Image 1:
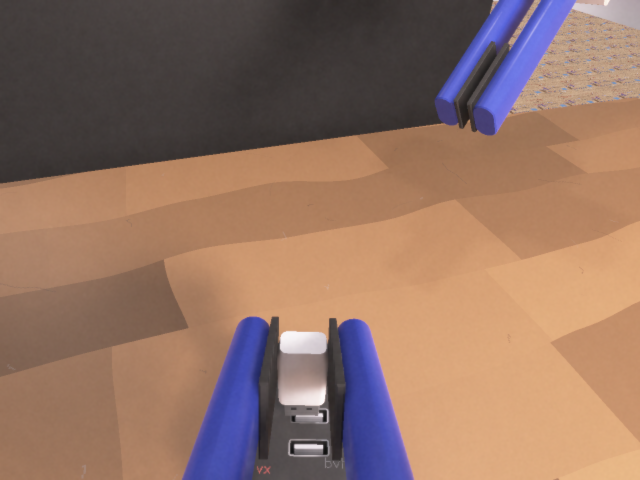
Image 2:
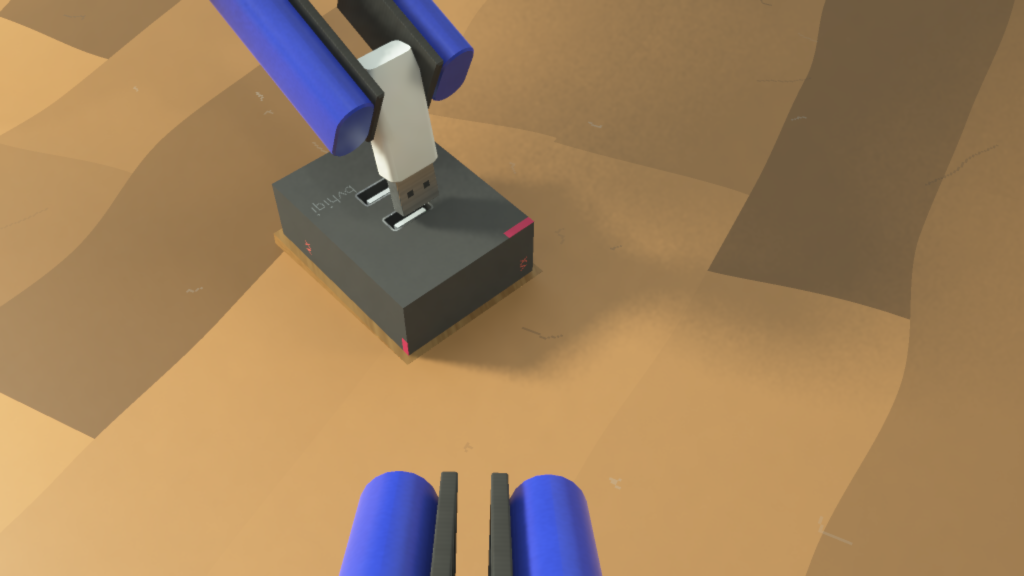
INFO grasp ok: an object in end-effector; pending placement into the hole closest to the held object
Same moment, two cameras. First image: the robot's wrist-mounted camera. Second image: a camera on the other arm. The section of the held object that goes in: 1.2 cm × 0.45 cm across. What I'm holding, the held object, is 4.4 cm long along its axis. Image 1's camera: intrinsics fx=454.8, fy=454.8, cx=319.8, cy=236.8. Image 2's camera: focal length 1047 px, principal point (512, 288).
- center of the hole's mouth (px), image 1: (309, 415)
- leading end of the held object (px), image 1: (301, 409)
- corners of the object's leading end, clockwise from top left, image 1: (284, 402), (318, 403), (318, 416), (284, 415)
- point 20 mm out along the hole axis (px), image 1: (310, 379)
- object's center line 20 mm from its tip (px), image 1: (302, 382)
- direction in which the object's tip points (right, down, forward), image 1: [-0.04, 0.70, 0.71]
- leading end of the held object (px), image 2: (417, 203)
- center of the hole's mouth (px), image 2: (407, 213)
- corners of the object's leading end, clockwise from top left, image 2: (394, 210), (429, 188), (440, 195), (404, 217)
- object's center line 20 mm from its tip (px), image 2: (402, 140)
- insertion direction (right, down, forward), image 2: [-0.01, 0.64, 0.77]
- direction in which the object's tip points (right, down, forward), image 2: [0.12, 0.73, 0.67]
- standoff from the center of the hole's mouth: 0.26 cm
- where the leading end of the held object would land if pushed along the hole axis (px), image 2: (417, 209)
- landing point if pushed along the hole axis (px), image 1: (301, 413)
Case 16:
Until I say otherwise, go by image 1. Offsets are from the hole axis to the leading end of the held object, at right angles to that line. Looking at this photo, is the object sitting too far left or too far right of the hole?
It's sitting too far left.
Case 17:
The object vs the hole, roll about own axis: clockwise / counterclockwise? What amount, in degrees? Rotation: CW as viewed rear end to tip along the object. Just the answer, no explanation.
0 degrees
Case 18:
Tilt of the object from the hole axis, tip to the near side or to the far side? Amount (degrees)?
11 degrees to the far side
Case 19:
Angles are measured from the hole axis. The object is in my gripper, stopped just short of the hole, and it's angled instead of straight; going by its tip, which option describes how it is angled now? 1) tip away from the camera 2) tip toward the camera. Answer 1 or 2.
1
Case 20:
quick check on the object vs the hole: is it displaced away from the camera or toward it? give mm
away from the camera, 0.6 mm
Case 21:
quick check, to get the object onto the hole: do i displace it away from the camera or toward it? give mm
toward the camera, 0.6 mm
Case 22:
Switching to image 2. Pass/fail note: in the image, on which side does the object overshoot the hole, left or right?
Right
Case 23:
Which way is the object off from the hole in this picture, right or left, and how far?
Right, 2.7 mm
